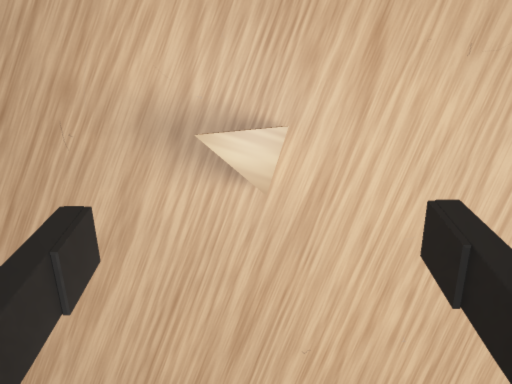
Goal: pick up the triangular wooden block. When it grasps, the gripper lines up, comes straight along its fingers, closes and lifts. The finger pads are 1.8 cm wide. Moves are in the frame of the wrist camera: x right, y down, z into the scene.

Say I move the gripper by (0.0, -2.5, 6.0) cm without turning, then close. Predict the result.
It slips out of the fingers as they lift.

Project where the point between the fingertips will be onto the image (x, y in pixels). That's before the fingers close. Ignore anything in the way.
(259, 158)

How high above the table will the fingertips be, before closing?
2.5 cm

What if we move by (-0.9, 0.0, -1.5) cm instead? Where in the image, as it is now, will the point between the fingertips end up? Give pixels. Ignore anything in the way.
(226, 235)

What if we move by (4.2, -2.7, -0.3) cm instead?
(407, 138)

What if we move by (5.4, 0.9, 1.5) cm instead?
(428, 256)

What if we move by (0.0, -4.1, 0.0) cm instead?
(259, 90)

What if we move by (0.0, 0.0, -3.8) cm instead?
(260, 245)

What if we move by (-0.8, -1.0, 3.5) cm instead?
(237, 197)

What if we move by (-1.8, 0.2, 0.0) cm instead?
(199, 239)

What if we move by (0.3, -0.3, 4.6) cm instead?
(266, 213)
